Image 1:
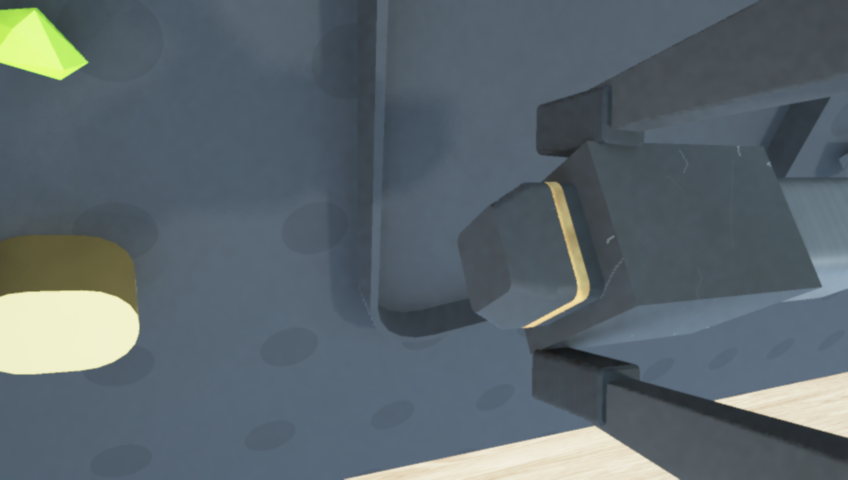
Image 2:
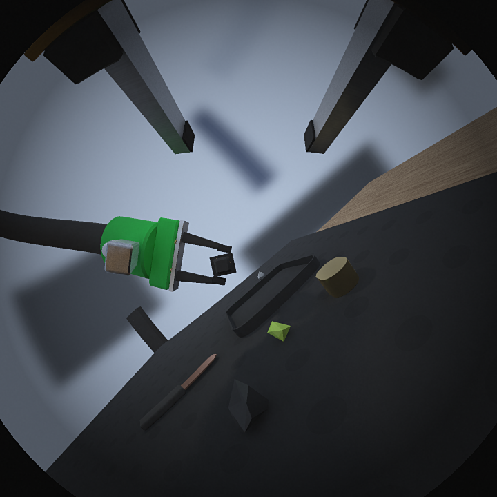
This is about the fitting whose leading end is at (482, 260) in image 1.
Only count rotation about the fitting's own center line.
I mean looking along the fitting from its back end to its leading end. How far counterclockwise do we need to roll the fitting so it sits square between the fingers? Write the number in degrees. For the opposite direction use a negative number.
23

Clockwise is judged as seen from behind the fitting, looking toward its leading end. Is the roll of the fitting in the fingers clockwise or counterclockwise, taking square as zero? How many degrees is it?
23 degrees clockwise

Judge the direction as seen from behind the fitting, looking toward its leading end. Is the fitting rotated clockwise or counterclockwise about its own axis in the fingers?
clockwise

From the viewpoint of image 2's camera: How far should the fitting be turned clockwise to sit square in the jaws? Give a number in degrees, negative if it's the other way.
23
